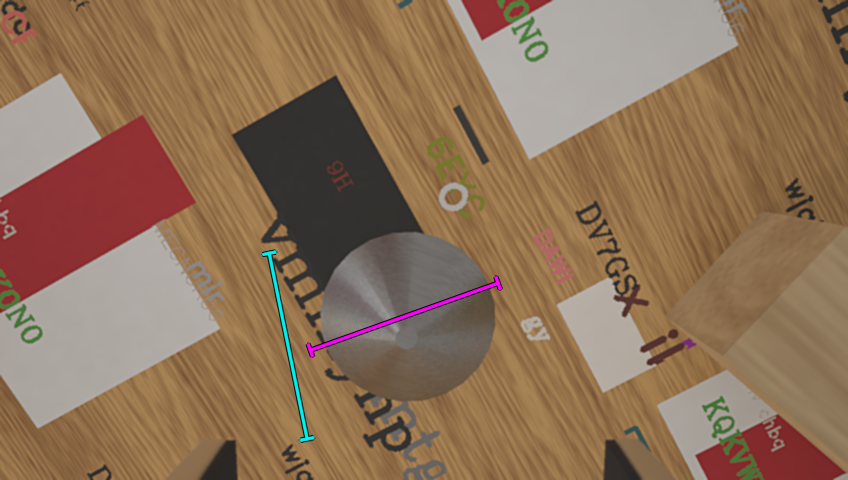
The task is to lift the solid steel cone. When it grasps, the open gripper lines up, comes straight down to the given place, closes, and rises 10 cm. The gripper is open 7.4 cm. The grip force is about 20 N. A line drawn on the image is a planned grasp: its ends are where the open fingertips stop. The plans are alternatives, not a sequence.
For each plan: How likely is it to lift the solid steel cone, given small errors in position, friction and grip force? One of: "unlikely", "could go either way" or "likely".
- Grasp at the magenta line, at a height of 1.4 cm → unlikely
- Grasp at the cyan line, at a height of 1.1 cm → unlikely
